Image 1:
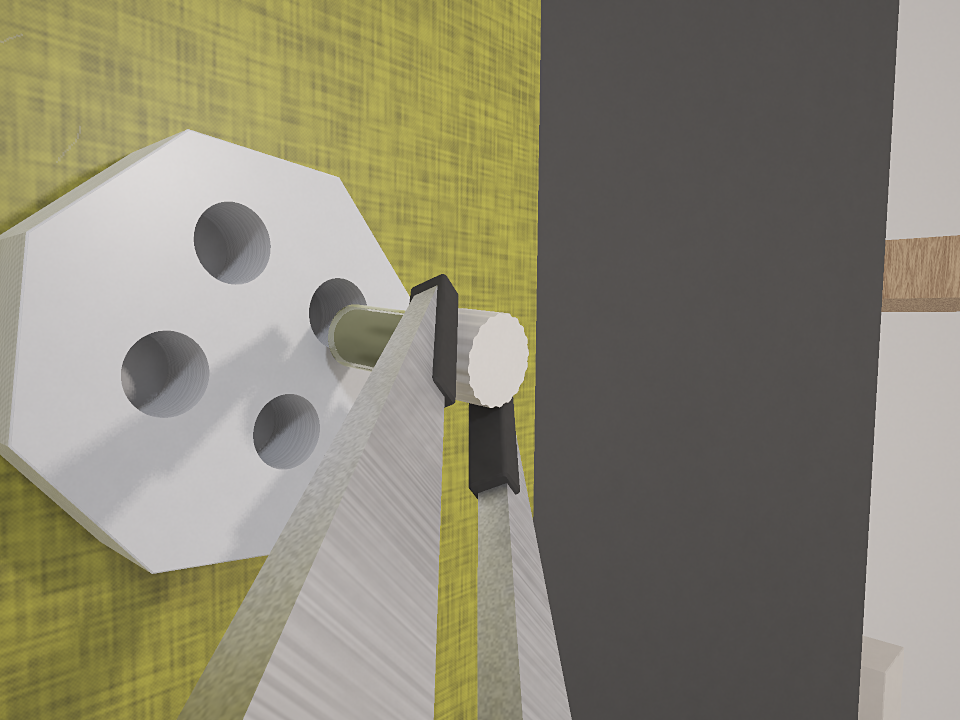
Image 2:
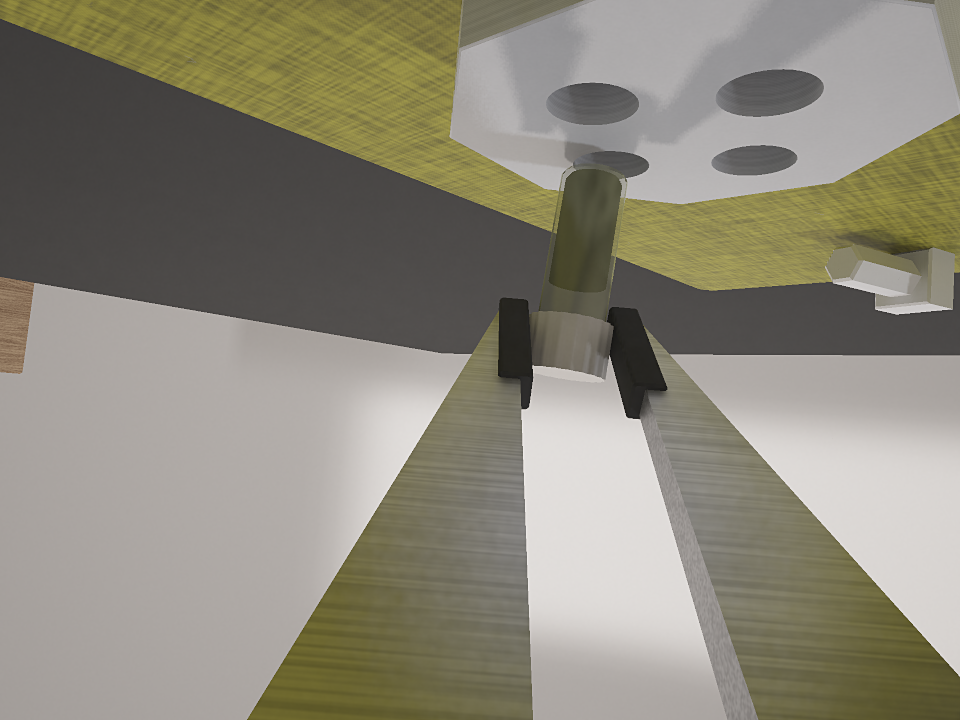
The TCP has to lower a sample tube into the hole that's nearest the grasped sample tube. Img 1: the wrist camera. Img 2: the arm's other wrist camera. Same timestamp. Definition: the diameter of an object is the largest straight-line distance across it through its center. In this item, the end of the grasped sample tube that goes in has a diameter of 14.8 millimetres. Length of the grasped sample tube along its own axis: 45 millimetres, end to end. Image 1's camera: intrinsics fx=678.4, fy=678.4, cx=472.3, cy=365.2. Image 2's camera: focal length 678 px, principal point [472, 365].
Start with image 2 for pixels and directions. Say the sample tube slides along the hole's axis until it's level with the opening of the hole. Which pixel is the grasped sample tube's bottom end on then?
[596, 159]
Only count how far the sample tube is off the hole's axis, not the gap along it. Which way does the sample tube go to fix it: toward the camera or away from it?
Away from the camera, 3.8 mm.
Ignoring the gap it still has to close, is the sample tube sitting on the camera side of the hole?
Yes
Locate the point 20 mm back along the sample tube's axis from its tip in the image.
[580, 262]
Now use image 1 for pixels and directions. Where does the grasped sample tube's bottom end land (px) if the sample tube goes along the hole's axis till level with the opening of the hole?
[341, 335]
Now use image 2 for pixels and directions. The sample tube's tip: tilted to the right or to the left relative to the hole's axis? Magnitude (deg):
5° right
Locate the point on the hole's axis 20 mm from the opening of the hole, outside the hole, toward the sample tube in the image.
[604, 251]
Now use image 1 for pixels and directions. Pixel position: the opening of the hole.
[339, 314]
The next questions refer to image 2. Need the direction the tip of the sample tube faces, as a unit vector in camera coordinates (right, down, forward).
[0.17, -0.98, 0.11]
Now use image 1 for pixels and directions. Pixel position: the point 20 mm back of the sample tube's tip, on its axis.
[409, 345]
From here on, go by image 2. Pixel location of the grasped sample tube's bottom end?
[594, 176]
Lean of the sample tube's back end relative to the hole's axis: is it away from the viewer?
No
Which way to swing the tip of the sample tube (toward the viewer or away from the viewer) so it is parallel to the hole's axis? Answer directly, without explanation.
Toward
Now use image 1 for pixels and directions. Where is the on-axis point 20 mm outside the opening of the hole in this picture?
[394, 313]
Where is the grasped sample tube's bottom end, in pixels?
[351, 335]
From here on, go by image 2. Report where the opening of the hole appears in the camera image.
[610, 165]
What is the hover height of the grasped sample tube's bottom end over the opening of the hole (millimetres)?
3.9
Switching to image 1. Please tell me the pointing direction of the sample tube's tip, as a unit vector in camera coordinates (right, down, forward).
[-0.75, -0.14, 0.65]
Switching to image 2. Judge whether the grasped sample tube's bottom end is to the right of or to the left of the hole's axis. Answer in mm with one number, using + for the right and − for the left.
-3.3
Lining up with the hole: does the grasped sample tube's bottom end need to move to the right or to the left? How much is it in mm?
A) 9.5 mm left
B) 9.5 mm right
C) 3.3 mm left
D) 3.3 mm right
D
